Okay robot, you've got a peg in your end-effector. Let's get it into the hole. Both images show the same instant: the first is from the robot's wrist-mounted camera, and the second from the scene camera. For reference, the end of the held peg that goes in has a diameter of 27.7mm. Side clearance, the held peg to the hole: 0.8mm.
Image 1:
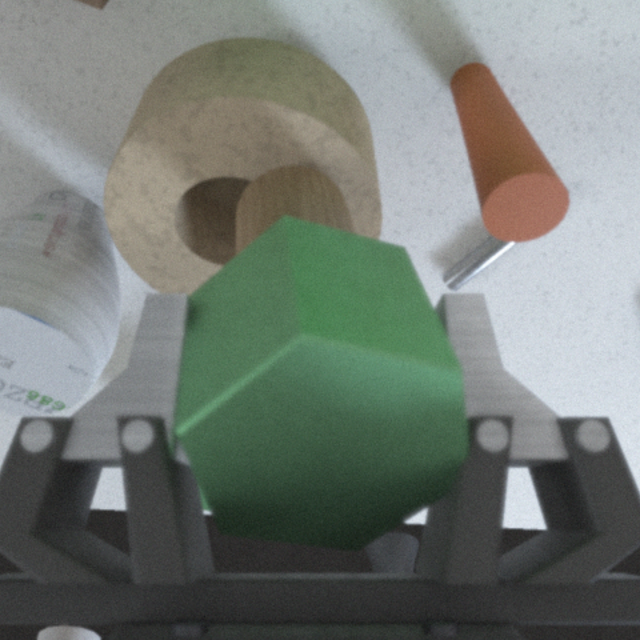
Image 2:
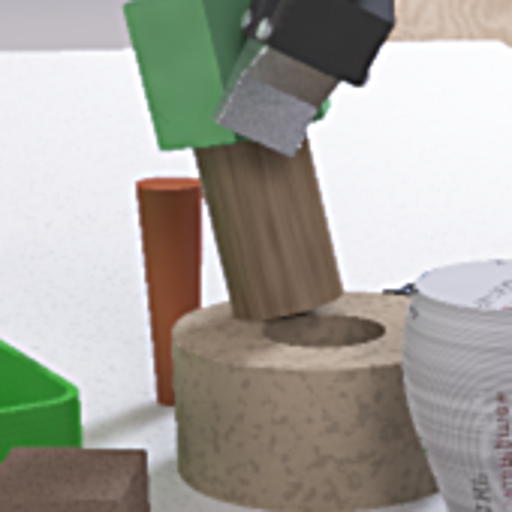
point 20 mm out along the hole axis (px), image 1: [222, 276]
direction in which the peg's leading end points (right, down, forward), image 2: [0.19, 0.94, 0.29]
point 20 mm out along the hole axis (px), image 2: [322, 248]
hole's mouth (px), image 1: [231, 224]
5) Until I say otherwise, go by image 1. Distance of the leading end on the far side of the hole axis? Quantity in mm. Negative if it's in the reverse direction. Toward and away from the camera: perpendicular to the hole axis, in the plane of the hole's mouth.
-6.6
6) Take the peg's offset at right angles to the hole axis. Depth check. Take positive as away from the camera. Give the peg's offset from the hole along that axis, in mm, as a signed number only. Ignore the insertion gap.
-6.6
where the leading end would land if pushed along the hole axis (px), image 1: [292, 210]
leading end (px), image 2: [289, 303]
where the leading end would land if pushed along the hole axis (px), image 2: [289, 315]
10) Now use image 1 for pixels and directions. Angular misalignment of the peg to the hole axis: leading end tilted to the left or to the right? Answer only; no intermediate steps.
left
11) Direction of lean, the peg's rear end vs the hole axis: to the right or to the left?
right
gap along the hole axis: 3.0 mm
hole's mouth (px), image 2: [324, 330]
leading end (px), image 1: [292, 217]
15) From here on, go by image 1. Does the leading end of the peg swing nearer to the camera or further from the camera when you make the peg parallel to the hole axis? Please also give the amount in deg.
nearer, 11°
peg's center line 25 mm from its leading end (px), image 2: [265, 203]
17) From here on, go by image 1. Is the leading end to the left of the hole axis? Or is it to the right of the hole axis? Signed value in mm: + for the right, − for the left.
15.0
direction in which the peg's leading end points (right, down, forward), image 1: [-0.11, -0.51, 0.85]
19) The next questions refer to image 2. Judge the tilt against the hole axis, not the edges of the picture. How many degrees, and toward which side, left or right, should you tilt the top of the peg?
12 degrees, right
